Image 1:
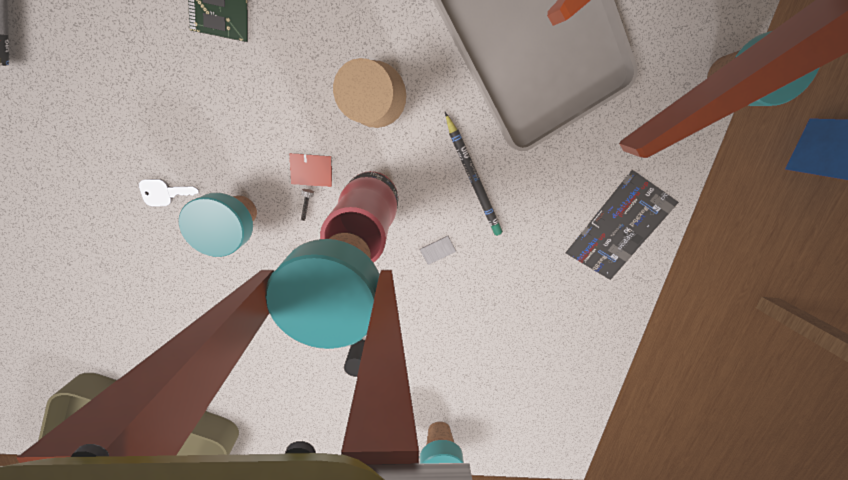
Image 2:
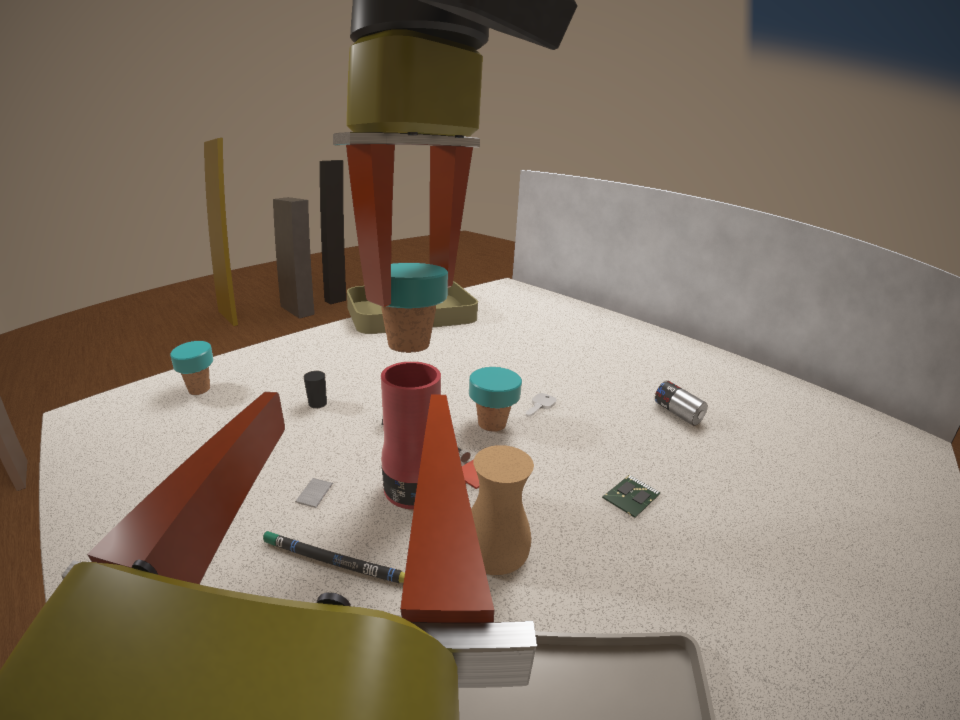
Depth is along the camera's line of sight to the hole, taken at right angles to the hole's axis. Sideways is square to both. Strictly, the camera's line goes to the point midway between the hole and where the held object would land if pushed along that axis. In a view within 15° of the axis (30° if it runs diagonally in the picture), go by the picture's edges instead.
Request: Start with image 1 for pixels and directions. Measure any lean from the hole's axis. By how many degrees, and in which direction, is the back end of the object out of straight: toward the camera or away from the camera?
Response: 3°, away from the camera
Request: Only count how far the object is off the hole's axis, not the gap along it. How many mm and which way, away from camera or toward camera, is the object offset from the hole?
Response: 1.3 mm away from the camera.
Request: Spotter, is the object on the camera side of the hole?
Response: No
